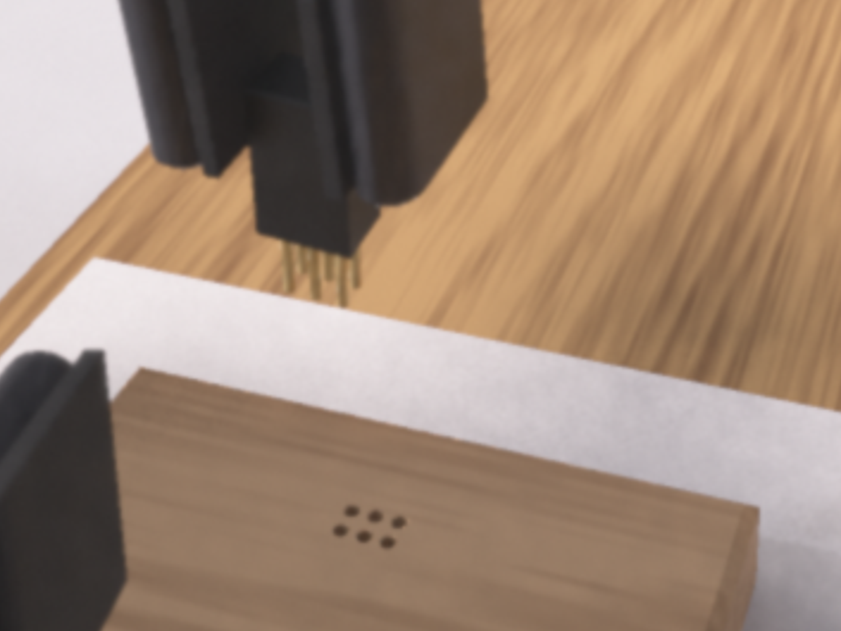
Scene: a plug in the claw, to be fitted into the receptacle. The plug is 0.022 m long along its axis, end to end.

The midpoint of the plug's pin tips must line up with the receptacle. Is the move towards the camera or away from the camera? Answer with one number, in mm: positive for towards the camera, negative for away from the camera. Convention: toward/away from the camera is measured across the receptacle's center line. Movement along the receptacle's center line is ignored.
1

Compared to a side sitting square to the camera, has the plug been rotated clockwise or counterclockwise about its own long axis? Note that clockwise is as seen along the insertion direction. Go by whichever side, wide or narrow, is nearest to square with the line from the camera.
Clockwise

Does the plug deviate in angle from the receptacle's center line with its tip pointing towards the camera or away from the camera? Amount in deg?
3.4 deg away

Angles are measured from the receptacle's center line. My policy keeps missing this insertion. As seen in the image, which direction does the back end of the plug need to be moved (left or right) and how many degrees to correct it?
Left, 4.5 degrees

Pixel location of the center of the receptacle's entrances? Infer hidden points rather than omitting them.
(370,525)

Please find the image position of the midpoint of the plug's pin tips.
(322,287)

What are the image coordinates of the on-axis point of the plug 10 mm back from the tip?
(318,199)

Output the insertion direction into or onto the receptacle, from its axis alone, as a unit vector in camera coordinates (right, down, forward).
[0.02, 0.84, 0.55]

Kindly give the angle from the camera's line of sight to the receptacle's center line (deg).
41.5

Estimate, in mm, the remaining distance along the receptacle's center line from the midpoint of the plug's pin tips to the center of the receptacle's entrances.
30 mm

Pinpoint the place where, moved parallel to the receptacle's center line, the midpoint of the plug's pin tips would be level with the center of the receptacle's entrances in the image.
(361,523)

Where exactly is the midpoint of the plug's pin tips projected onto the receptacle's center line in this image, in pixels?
(332,289)
